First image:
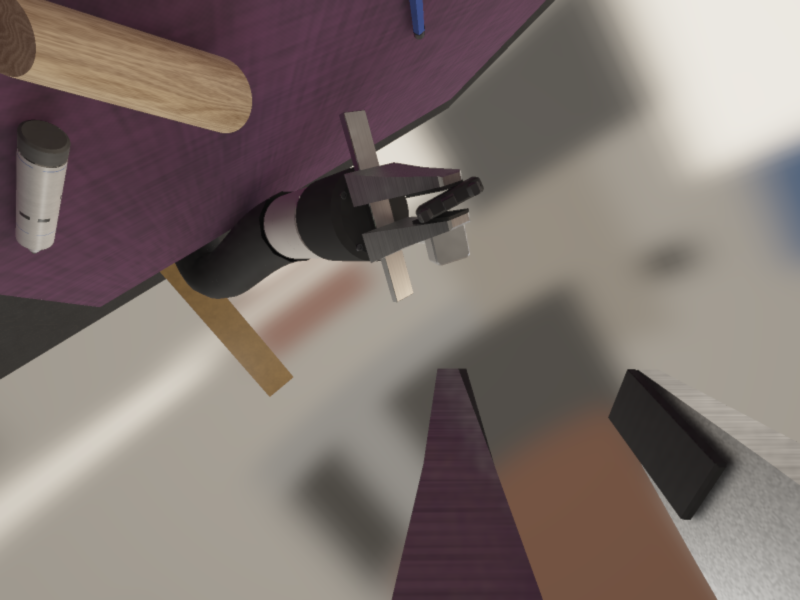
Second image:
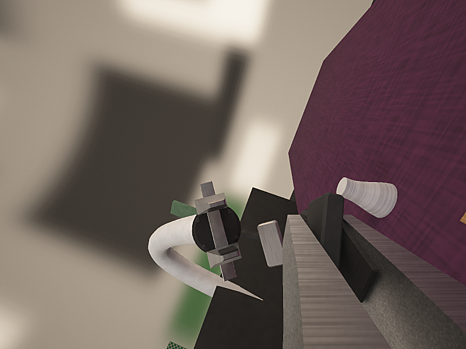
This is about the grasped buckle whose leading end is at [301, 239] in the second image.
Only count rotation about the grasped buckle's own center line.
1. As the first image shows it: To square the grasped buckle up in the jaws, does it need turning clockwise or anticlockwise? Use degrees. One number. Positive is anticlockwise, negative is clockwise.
-14
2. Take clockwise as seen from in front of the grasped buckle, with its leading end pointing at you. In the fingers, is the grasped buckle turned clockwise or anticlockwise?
Anticlockwise
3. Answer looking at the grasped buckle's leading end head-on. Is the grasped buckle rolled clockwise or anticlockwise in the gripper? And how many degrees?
14° anticlockwise
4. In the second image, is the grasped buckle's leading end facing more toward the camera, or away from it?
Away
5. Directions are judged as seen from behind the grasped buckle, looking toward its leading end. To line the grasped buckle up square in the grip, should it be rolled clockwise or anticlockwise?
Anticlockwise
